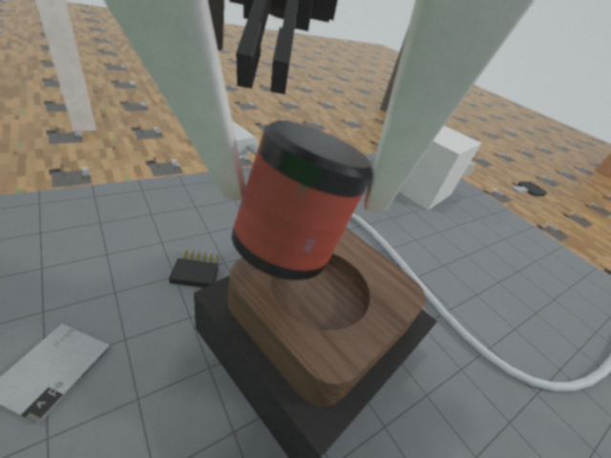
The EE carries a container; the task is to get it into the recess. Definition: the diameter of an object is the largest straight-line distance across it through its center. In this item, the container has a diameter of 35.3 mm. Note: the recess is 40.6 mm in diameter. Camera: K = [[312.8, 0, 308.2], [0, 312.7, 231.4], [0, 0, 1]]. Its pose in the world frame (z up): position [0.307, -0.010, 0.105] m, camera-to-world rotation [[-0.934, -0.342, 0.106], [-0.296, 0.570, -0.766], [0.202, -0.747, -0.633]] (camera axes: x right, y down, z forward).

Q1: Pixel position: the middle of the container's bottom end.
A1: [278, 250]
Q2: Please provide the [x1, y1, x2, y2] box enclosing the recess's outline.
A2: [270, 249, 370, 330]
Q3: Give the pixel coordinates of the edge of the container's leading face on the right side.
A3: [318, 266]
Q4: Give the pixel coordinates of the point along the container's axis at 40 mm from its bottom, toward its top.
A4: [321, 146]
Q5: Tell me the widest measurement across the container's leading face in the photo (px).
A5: 87 px
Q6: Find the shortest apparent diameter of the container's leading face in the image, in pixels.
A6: 48 px
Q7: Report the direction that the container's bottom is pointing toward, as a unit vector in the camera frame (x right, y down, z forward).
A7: [-0.37, 0.80, 0.47]
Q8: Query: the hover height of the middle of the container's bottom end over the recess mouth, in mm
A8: 16 mm
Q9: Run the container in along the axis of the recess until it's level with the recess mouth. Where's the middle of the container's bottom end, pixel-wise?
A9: [272, 278]
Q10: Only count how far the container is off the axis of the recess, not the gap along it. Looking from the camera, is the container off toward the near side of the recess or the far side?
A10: Near side
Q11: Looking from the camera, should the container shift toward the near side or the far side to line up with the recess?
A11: Far side
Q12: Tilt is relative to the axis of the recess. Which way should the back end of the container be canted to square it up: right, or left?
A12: It should be canted left.
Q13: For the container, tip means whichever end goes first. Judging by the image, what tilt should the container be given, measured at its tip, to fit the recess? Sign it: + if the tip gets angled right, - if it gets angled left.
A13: 8°
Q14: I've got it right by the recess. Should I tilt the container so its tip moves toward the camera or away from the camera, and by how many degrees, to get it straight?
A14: Tip away from the camera, 11°
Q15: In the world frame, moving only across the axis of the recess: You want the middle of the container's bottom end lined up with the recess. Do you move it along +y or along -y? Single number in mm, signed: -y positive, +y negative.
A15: 6
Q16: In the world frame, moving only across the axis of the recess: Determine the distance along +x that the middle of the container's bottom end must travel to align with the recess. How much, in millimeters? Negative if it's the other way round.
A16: -19
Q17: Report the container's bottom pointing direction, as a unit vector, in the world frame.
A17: [0.12, 0.21, -0.97]
